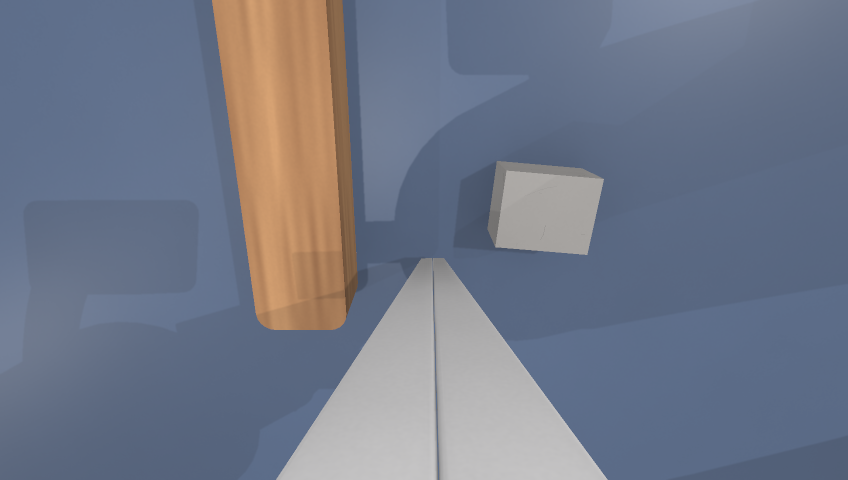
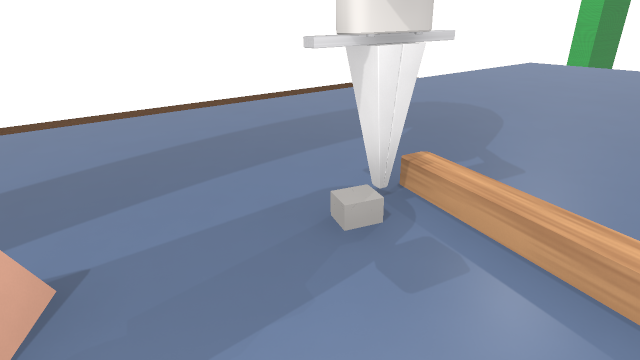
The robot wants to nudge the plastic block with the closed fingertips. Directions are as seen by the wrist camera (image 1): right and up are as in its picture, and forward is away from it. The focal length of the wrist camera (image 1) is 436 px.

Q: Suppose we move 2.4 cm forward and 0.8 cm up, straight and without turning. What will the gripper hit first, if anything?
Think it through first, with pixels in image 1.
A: Path of the gripper's tip: [432, 269] to [432, 243]
Height above the table: 0.7 cm to -1.7 cm
After 0.9 cm, a finger hits the table at [440, 270].
Answer: The table

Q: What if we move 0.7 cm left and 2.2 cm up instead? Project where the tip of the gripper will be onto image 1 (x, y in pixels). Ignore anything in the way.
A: [410, 196]

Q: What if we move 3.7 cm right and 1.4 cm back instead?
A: [571, 273]
